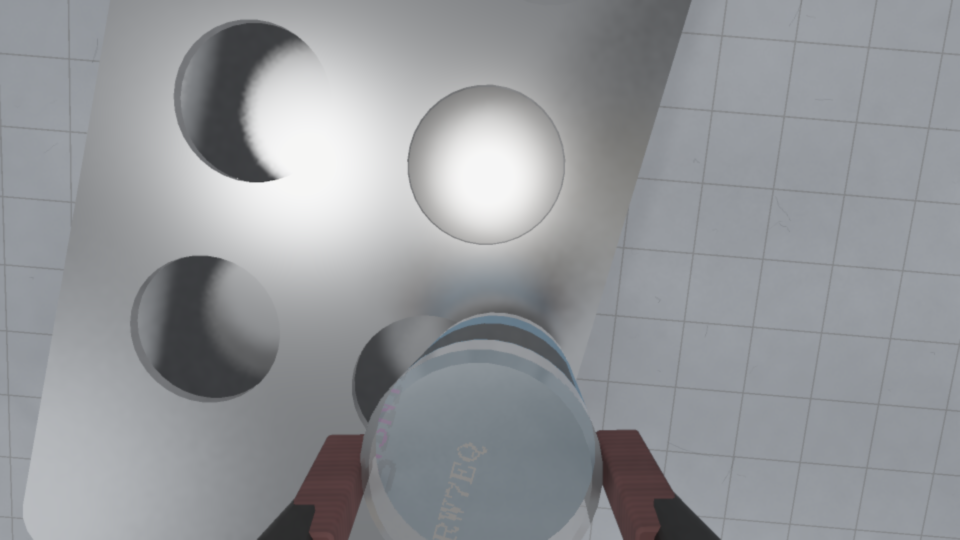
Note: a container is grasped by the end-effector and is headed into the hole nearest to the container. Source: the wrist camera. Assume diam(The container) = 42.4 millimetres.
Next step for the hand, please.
Tilt the container's back end 4.0° to the right and 5.8° away from the viewer, pivoting on its leading end. Shift the container 19.6 mm to the left and 5.5 mm away from the viewer. Then guide it straight in.
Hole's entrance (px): (426, 388)
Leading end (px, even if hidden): (496, 387)
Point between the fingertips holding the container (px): (482, 449)
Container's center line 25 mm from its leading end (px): (491, 410)
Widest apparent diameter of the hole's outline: 150 px
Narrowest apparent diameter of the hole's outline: 143 px
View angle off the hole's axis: 19.4°
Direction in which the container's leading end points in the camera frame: [0.08, -0.04, 1.00]
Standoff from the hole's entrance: 7.0 mm
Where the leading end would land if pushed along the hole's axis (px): (496, 379)
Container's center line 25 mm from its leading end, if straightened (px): (497, 421)
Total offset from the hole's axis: 20.4 mm
